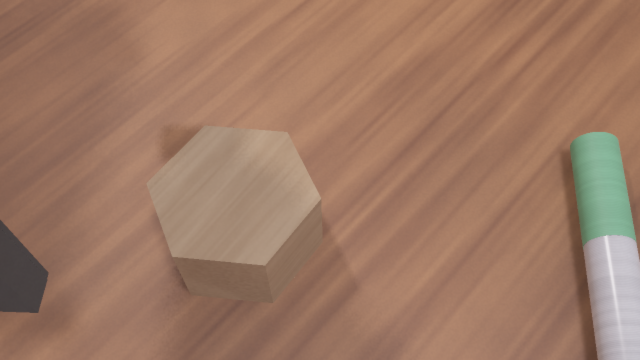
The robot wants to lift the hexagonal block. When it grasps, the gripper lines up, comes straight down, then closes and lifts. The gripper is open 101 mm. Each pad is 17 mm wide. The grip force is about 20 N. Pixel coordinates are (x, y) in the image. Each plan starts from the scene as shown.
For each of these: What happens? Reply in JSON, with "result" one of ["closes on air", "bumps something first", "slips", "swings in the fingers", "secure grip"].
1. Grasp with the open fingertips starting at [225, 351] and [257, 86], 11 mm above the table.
{"result": "secure grip"}
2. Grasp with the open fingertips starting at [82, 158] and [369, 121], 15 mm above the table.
{"result": "slips"}
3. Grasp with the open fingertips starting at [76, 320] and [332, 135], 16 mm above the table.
{"result": "secure grip"}
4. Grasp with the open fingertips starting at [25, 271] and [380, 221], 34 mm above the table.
{"result": "closes on air"}
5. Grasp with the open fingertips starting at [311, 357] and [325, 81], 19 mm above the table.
{"result": "slips"}
